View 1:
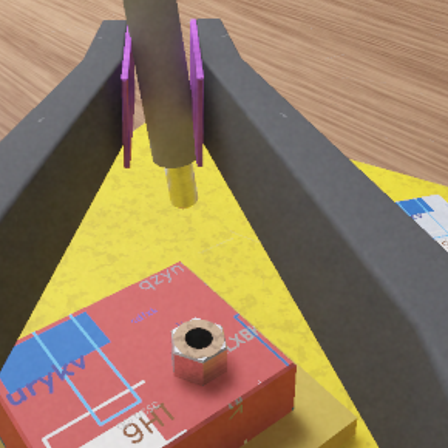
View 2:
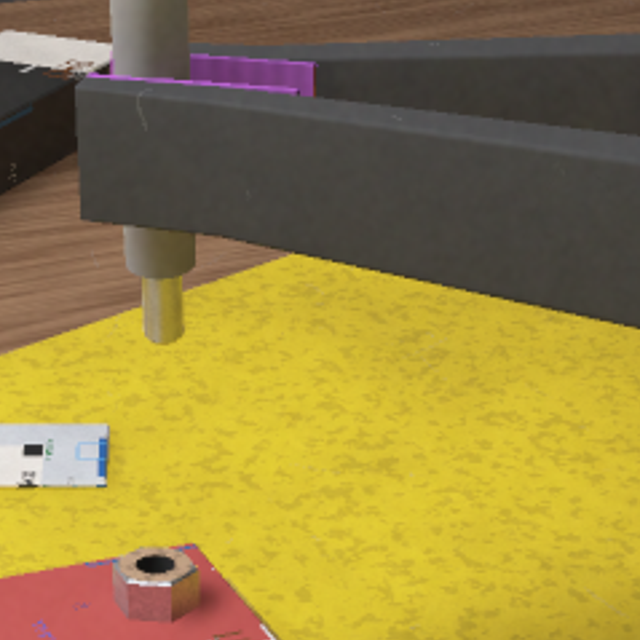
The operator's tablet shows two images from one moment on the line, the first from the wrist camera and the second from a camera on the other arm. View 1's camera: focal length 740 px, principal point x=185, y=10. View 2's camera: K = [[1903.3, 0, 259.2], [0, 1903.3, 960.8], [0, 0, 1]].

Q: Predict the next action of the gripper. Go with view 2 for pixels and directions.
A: Swing the gripped connector's rear end 8 deg to the far side, pivoting on its bottom. Shift the gripped connector 2.0 mm left and 3.6 mm to the far side. Then guide it straight in.
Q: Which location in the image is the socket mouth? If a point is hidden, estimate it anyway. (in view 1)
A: x=198, y=338
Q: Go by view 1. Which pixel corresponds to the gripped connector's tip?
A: x=185, y=202
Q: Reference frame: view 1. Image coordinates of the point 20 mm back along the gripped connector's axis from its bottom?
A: x=169, y=112
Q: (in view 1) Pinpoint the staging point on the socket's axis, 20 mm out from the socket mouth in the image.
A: x=199, y=261
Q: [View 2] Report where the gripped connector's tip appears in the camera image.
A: x=164, y=337
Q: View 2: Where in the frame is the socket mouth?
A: x=155, y=564
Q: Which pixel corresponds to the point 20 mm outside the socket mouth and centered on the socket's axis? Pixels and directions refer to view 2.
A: x=152, y=438
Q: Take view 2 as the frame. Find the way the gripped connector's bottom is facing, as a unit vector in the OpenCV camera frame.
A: [0.01, 0.67, 0.74]
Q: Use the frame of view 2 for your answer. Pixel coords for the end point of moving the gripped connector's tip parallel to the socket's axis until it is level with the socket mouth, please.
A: x=168, y=576
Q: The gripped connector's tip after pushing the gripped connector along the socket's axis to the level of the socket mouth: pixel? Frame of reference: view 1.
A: x=185, y=348
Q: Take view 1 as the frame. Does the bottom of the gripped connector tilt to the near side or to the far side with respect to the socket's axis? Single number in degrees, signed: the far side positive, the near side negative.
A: 1
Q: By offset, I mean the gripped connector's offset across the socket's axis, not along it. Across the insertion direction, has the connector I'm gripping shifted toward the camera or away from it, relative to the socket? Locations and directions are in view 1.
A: It has shifted toward the camera.
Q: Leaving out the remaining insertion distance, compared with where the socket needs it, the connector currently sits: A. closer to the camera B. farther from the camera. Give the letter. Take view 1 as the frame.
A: A
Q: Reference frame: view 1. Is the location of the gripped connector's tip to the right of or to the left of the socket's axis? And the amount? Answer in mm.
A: left, 2.9 mm
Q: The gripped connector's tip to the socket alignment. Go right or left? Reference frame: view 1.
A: right
